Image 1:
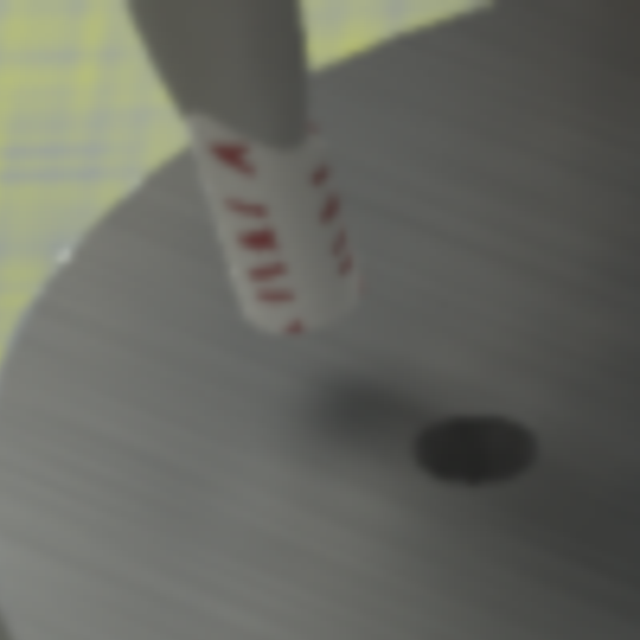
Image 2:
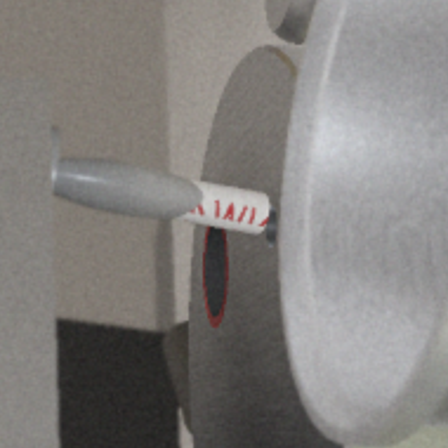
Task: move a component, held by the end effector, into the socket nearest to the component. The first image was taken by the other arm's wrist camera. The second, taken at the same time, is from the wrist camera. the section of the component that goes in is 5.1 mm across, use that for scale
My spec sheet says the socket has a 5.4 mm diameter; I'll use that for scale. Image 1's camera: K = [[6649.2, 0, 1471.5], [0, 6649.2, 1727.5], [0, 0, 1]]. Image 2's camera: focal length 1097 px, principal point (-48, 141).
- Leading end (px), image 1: (303, 300)
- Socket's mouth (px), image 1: (475, 449)
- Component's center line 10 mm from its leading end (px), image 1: (241, 94)
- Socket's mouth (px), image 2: (271, 226)
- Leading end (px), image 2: (261, 213)
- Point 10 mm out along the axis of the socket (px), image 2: (192, 224)
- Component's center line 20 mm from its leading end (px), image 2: (99, 183)
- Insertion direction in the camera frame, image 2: [1.00, 0.03, -0.03]
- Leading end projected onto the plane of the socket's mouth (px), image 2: (291, 214)
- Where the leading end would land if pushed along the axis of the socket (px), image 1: (310, 374)

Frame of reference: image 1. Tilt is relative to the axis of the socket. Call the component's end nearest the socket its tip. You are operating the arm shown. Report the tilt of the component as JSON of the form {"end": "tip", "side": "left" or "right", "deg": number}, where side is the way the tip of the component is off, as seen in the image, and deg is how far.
{"end": "tip", "side": "right", "deg": 10}

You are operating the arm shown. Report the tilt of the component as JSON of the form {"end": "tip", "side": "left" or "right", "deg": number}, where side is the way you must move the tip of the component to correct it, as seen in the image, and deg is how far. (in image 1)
{"end": "tip", "side": "left", "deg": 10}

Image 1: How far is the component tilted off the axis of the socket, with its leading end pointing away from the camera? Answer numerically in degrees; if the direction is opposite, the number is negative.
0

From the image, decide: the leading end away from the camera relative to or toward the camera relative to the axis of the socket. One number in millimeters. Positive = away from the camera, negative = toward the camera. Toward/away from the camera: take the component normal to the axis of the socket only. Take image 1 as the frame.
6.4

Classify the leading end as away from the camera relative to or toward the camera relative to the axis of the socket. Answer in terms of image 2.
Toward

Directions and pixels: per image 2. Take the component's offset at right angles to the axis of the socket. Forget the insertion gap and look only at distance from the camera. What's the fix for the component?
Move it away from the camera.
